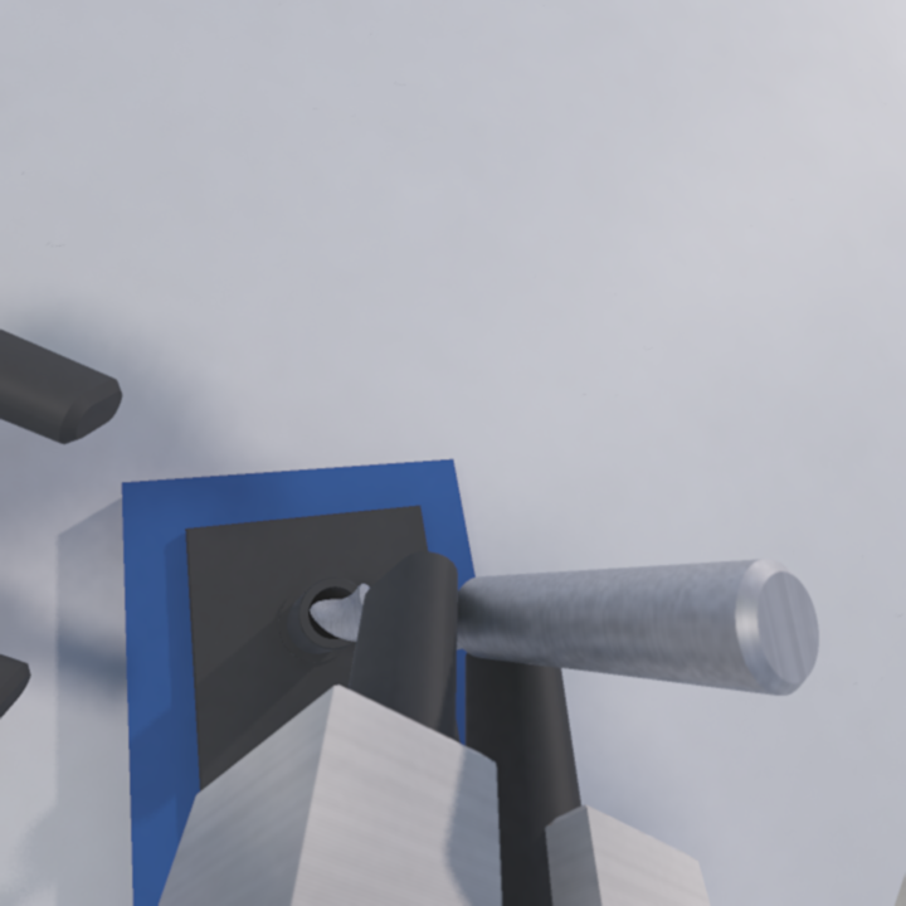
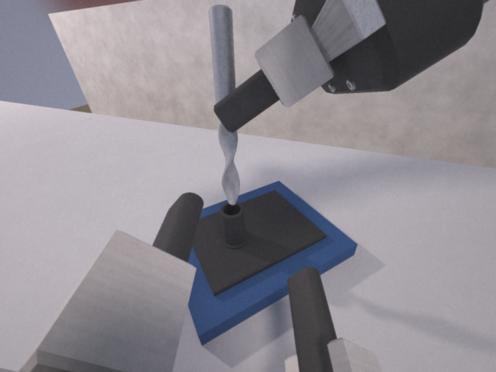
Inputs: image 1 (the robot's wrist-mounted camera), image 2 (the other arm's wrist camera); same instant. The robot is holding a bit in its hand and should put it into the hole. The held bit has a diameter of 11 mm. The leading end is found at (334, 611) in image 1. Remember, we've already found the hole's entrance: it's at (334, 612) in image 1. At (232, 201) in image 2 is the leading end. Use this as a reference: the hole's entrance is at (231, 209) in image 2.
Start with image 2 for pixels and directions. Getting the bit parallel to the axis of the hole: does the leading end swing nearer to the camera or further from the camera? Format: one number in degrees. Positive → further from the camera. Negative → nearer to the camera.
14

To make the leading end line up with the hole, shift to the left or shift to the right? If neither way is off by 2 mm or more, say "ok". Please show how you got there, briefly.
Leading end at (232, 201), hole at (231, 209)
Gap along the axis ≈ 7.1 mm
Pushed straight in, it lands at (233, 210)
Its miss has a component of 1.1 px to the right
Scale that way ≈ 1.57 px/mm
Offset = 1.1 / 1.57 = 0.7 mm
Final answer: ok

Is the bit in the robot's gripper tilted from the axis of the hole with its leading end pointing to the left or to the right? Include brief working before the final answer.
Leading end at (232, 201)
50 mm back along its center line: (226, 117)
If it were straight, that would be at (222, 122)
The difference has a component of 5.4 px to the right
At about 1.94 px/mm, that's 5.4 / 1.94 = 2.8 mm
Its back end leans asin(2.8 / 50) = 3° that way, so its leading end points to the left
Final answer: Left
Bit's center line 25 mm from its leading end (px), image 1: (387, 613)
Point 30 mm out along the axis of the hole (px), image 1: (361, 596)
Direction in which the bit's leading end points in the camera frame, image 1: [-0.53, 0.20, 0.82]
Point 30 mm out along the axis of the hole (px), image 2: (226, 168)
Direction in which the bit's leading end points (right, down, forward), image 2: [0.03, 0.93, 0.36]
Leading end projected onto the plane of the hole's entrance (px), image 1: (329, 614)
